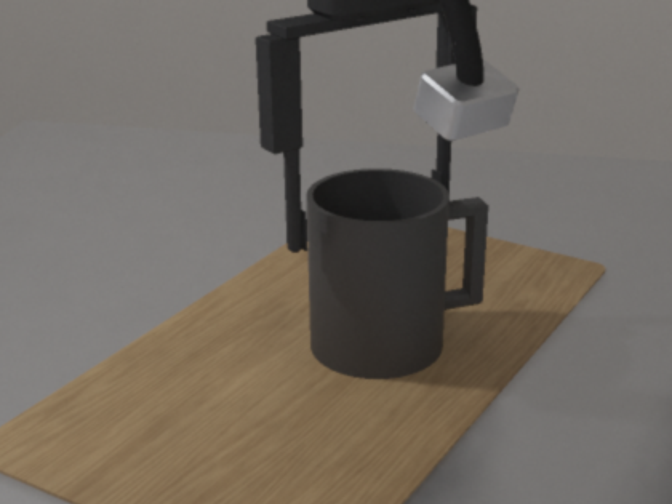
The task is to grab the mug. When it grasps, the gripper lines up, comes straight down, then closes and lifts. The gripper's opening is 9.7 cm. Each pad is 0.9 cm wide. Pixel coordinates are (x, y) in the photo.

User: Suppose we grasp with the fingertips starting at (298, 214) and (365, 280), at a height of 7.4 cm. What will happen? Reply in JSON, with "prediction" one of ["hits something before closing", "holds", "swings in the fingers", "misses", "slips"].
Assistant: {"prediction": "slips"}
